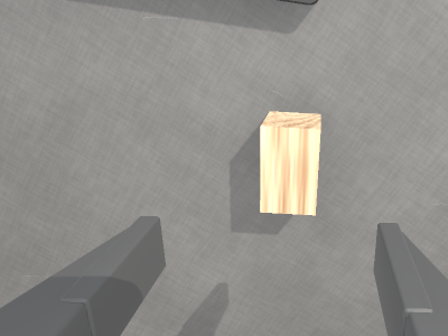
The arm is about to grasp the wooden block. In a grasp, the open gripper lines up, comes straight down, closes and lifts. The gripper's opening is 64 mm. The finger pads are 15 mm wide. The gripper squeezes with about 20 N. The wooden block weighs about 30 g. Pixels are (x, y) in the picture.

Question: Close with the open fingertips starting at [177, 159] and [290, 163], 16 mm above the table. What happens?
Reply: A finger hits the wooden block on the way in.
